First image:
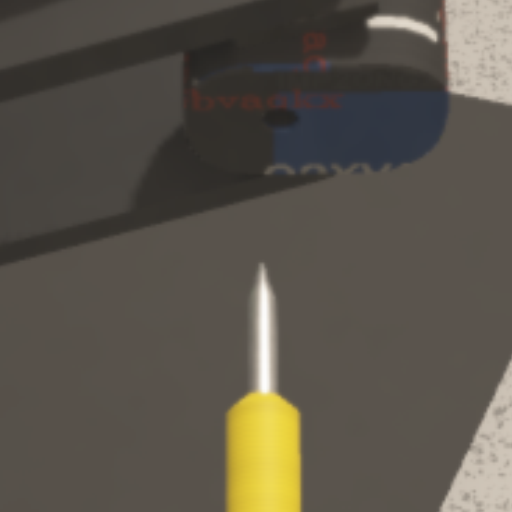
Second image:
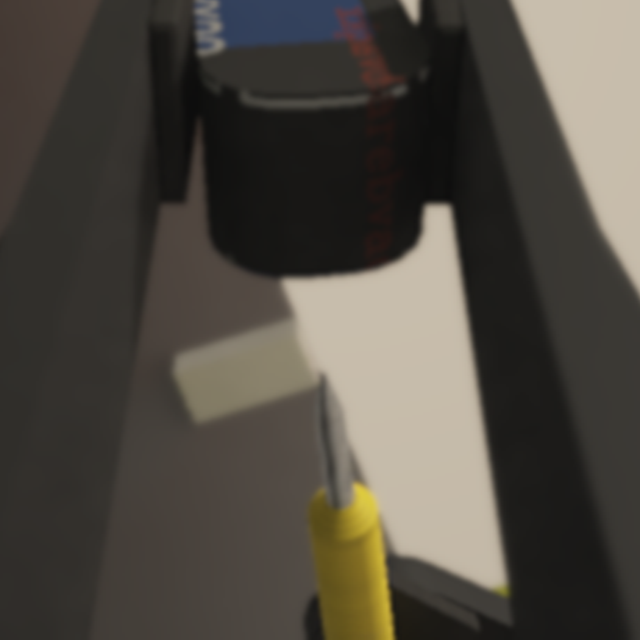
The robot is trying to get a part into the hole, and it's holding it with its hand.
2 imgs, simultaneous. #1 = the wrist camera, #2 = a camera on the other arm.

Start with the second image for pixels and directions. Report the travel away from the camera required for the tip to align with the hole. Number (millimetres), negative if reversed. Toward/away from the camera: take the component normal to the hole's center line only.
2.1
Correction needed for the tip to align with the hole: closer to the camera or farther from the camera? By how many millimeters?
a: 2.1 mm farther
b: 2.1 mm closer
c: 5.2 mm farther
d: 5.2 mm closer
a
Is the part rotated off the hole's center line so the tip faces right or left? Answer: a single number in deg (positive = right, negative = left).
-6
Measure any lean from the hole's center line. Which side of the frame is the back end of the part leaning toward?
Right
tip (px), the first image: (261, 264)
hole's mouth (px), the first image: (280, 121)
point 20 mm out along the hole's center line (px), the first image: (282, 292)
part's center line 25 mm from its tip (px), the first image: (263, 486)
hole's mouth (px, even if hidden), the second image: (322, 210)
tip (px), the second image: (324, 373)
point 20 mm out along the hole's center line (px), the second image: (323, 386)
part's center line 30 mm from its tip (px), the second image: (354, 600)
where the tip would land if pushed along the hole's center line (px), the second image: (323, 223)
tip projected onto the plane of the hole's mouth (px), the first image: (260, 122)
